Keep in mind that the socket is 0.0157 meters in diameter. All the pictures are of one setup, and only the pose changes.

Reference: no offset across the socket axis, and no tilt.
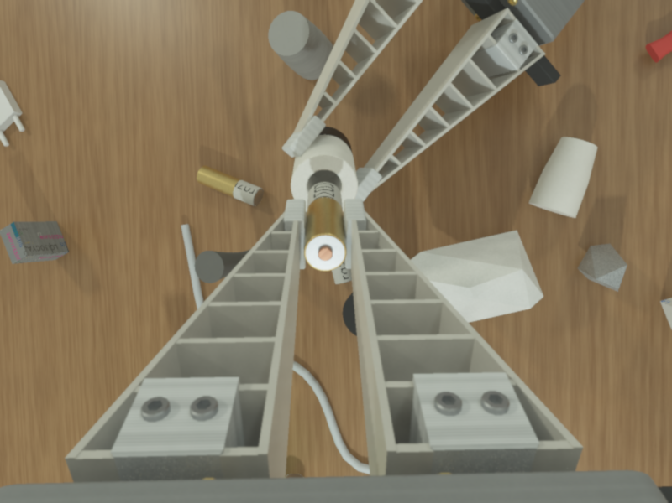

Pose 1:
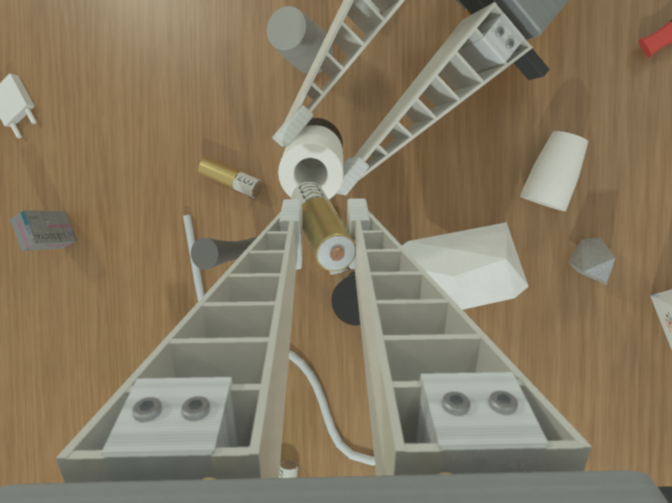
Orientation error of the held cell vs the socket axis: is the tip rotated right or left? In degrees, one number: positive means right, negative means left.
-15
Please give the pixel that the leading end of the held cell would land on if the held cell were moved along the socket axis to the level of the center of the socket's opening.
(310, 178)
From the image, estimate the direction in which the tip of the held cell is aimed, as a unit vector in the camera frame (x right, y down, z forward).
[-0.25, -0.46, 0.85]
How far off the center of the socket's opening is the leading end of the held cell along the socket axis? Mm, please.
23.3 mm

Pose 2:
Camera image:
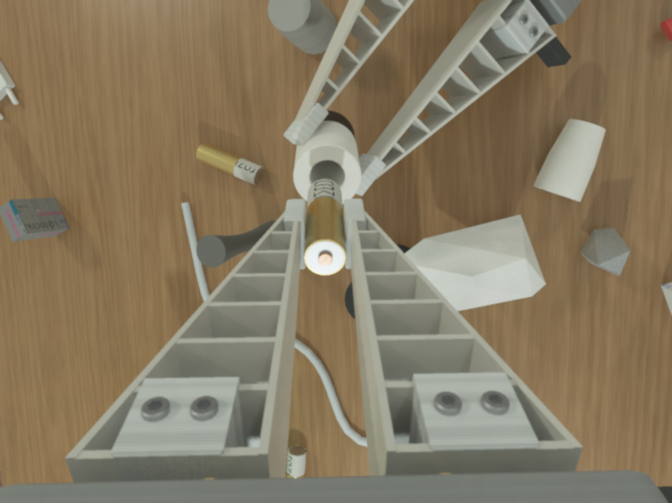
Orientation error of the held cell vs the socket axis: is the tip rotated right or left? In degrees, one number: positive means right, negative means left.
0
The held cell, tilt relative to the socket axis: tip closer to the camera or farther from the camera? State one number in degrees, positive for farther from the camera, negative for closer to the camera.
1
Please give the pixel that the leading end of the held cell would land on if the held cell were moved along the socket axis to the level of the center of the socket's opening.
(324, 182)
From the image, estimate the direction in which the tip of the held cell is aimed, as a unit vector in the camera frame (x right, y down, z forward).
[-0.03, -0.52, 0.86]
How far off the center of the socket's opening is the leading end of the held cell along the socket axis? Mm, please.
11.8 mm

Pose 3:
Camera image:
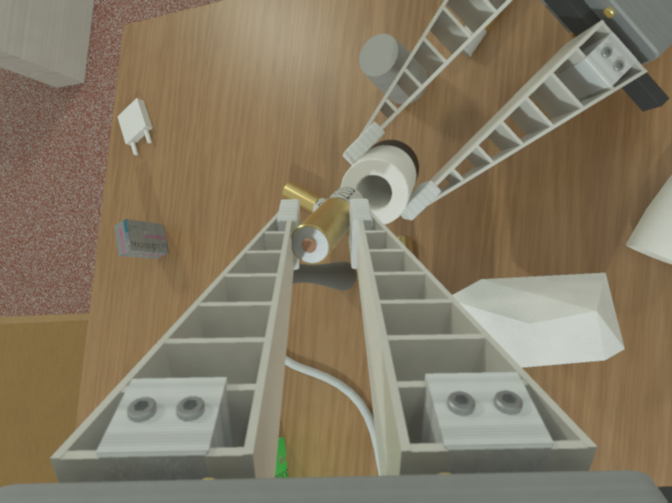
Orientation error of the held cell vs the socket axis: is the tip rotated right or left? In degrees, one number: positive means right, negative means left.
2
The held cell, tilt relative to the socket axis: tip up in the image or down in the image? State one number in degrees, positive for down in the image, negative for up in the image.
-1
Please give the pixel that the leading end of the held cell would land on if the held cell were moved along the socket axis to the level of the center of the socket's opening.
(352, 197)
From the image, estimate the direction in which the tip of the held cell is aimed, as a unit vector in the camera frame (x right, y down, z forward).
[0.27, -0.36, 0.89]
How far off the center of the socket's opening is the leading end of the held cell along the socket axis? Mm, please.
8.2 mm

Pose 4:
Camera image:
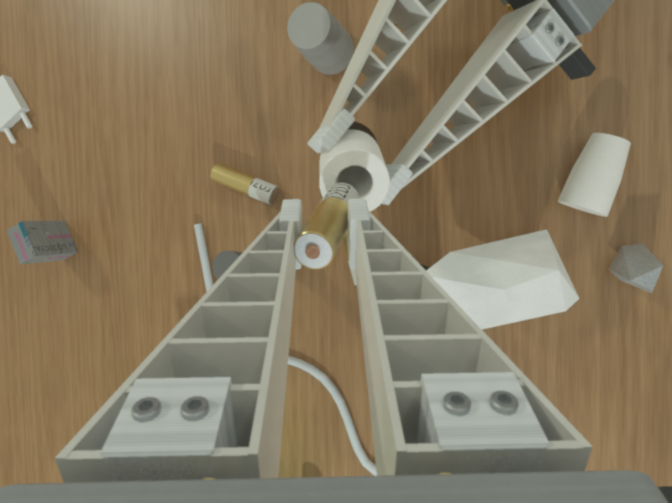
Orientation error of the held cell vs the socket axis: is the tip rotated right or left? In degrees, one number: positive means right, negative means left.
13
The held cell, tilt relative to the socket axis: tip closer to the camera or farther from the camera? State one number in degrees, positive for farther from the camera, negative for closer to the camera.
2
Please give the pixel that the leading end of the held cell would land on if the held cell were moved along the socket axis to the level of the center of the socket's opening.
(342, 195)
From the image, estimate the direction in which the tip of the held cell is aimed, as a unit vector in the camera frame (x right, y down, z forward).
[0.21, -0.44, 0.88]
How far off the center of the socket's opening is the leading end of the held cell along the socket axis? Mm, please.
3.9 mm
